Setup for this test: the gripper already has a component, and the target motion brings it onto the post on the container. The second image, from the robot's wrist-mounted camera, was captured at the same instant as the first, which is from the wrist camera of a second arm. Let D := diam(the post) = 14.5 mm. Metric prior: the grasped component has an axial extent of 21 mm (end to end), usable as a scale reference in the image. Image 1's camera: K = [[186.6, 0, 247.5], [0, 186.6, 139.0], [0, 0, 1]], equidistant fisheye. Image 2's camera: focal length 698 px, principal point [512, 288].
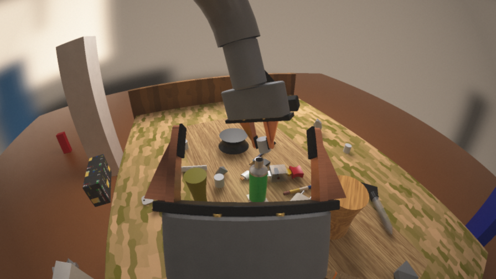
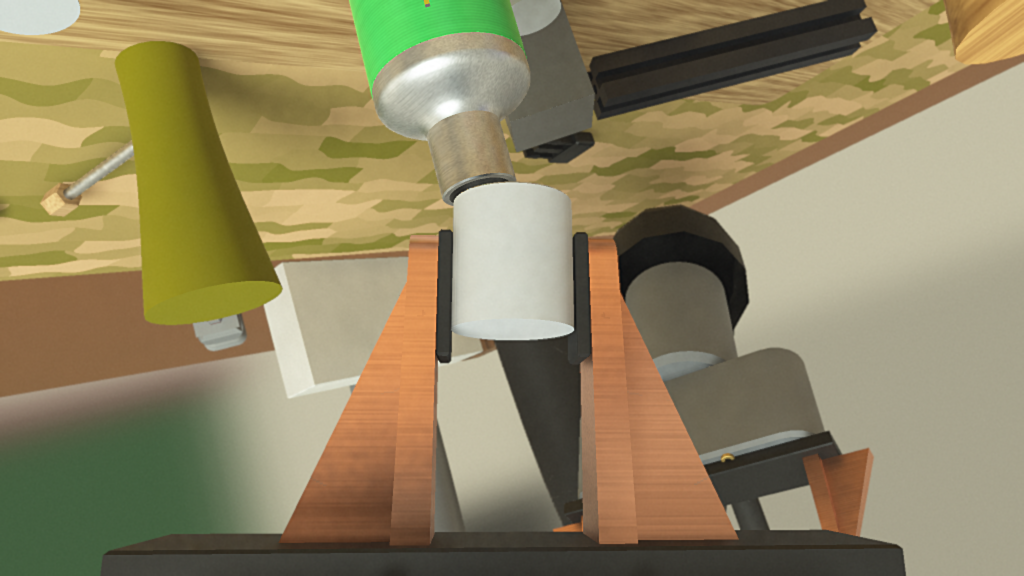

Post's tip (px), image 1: [259, 159]
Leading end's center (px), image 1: [265, 150]
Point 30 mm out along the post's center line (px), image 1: [259, 142]
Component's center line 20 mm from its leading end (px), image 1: [262, 139]
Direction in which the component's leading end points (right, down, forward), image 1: [0.22, 0.91, 0.35]
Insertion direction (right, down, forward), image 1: [0.00, 0.88, 0.47]
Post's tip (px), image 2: [479, 191]
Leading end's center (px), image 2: [512, 203]
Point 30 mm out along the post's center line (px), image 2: [520, 343]
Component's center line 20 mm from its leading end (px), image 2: [512, 321]
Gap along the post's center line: 8.9 mm
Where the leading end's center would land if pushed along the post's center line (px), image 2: [499, 155]
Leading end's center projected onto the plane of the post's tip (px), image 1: [264, 155]
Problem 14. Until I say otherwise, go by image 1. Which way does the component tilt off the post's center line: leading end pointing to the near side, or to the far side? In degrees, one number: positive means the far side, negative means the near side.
-6
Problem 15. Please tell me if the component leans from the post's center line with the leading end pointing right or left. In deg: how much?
Right, 14°
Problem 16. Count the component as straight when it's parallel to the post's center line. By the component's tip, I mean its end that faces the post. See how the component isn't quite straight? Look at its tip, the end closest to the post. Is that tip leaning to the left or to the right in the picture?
Right
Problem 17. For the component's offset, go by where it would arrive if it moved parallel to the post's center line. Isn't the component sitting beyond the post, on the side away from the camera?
Yes
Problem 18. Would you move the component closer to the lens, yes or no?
Yes
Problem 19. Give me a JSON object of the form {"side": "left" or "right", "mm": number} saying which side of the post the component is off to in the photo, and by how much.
{"side": "right", "mm": 9.0}
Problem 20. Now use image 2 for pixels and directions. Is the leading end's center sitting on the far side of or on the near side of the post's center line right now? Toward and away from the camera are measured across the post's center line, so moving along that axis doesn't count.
Near side
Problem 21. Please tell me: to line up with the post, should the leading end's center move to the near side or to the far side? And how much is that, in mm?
Far side, 14.0 mm
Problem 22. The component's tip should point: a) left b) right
a
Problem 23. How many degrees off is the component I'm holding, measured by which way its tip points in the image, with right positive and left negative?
15°
